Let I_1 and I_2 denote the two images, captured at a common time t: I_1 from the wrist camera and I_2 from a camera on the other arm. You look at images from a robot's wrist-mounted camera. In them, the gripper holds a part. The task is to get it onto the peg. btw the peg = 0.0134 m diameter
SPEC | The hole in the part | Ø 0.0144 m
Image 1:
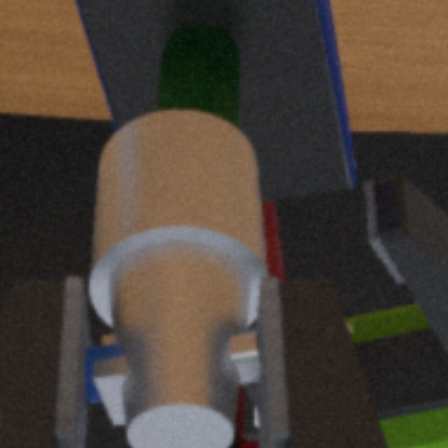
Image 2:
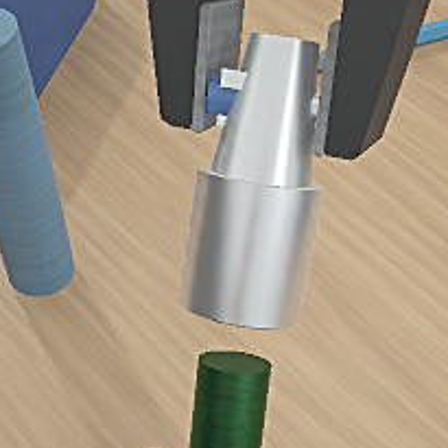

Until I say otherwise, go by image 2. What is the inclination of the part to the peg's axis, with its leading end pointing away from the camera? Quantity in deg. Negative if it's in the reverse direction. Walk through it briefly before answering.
If it were straight, the part would be seen about 76° from end-on
It's seen about 75° from end-on
Its rear end leans 76 - 75 = 1° closer to the camera, so its leading end points farther from the camera
So: 1

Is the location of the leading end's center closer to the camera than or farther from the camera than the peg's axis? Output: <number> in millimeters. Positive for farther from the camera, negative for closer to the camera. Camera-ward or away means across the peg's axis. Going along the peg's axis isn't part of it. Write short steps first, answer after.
Image 2: leading end at (238, 309), peg at (235, 361)
Image 1: leading end at (178, 170), peg at (194, 155)
Let g be the gap along the axis, d the offset away from image 2's camera, and s the offset to the right in image 2
s ≈ -0.5 mm
In image 2 it looks 9.4 mm out along the axis: 0.96 g + 0.29 d = 9.4
In image 1 it looks 2.3 mm out along the axis: 0.63 g - 0.72 d - 0.29 s = 2.3
Solving: g = 8.5 mm, d = 4.4 mm
So: 4.4

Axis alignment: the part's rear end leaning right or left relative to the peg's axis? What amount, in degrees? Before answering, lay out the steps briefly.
Leading end at (238, 309)
30 mm back along its center line: (266, 144)
If it were straight, that would be at (257, 143)
The difference has a component of 9.7 px right
At about 5.77 px/mm, that's 9.7 / 5.77 = 1.7 mm
Its rear end leans asin(1.7 / 30) = 3° that way, so its leading end points left
So: Right, 3°
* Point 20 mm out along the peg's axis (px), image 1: (187, 245)
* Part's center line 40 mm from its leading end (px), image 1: (180, 383)
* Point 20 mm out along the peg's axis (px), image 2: (247, 252)
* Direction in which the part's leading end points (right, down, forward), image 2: [-0.15, 0.94, 0.30]
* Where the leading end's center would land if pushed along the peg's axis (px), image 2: (233, 354)
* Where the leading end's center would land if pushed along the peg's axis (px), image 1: (181, 134)

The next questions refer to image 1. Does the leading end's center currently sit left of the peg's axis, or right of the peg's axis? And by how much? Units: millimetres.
Left, 2.1 mm

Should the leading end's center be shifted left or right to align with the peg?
Right
